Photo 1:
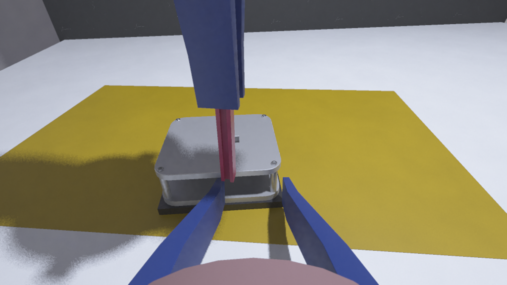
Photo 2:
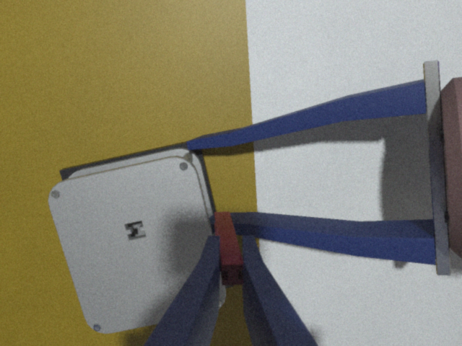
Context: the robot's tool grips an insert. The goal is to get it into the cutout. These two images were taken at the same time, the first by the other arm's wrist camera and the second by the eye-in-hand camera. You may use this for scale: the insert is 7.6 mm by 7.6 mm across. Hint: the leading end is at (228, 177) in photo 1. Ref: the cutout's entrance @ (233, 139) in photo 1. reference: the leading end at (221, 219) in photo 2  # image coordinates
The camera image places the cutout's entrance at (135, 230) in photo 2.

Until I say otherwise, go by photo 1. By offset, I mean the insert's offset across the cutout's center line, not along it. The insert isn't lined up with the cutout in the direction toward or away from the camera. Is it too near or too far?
Too near
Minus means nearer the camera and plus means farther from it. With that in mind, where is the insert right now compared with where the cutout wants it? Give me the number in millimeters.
-44.1 mm
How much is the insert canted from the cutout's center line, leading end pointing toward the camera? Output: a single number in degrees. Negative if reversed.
-4.7
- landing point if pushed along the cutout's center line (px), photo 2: (222, 218)
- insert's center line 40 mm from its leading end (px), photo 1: (225, 124)
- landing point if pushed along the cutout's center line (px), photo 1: (228, 179)
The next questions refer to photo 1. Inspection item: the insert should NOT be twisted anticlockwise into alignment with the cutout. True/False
False
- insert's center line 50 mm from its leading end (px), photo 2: (228, 253)
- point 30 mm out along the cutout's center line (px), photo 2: (121, 253)
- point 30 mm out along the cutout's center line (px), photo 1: (230, 103)
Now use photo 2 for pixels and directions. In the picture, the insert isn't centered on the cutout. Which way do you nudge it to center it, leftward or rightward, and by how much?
Leftward, 39.2 mm
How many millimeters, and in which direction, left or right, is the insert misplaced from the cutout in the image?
39.2 mm, right
